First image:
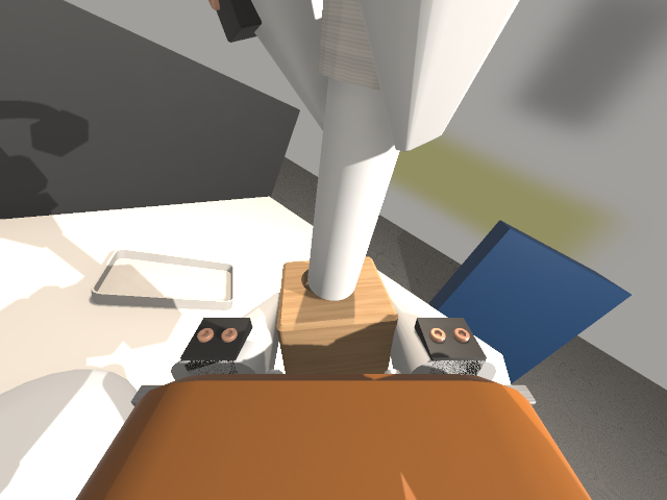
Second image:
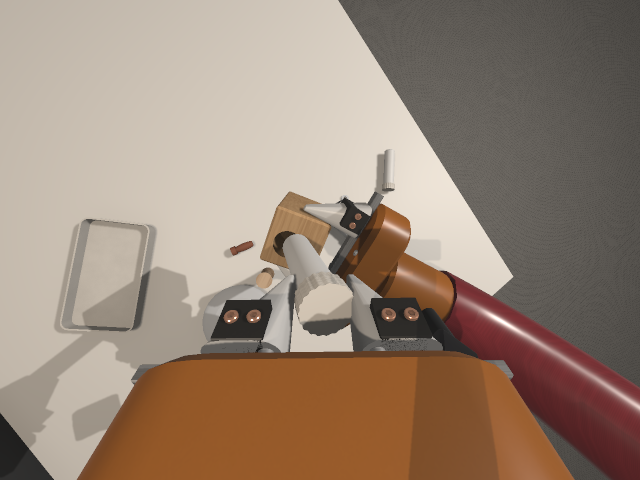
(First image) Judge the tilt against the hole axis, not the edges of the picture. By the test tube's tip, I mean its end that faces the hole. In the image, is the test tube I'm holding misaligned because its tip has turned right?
No
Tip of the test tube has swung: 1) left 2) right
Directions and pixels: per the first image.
1
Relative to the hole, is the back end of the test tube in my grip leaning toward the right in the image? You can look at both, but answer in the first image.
Yes
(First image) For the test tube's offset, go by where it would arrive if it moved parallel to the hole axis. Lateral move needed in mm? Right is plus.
-2.8 mm
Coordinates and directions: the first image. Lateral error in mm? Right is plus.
2.8 mm
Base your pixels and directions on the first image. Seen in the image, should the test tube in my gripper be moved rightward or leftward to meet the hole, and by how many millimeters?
Leftward, 2.8 mm
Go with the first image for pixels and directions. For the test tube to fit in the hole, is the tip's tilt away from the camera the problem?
Yes
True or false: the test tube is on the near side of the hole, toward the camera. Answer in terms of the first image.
True
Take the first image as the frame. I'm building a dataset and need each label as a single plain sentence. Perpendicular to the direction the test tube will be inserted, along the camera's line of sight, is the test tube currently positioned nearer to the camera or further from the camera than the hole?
It is positioned nearer to the camera.
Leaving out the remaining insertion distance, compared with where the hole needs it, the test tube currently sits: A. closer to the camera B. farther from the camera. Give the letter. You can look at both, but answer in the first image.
A
